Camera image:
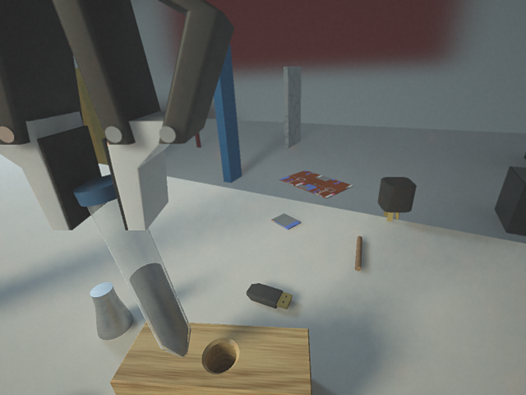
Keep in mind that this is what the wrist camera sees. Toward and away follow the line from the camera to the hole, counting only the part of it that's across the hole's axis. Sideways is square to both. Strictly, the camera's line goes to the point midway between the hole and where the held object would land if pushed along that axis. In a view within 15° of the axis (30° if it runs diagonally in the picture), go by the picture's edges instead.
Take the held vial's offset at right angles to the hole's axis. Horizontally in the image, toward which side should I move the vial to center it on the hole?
The right.
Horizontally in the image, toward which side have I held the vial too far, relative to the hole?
The left.
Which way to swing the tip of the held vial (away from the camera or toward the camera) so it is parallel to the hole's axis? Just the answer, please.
Away
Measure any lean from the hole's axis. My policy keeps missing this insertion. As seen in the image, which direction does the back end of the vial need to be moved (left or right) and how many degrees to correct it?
Right, 7 degrees
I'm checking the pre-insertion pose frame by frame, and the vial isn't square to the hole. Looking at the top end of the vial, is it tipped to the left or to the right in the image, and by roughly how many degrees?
To the left, about 7°
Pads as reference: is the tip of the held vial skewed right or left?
Right
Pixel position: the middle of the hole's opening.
(220, 354)
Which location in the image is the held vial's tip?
(184, 354)
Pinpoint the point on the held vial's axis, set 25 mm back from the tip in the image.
(167, 318)
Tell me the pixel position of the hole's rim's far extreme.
(217, 341)
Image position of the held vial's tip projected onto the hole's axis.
(218, 344)
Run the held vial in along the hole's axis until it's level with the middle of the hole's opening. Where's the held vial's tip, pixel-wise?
(186, 364)
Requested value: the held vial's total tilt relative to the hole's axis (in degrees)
8°
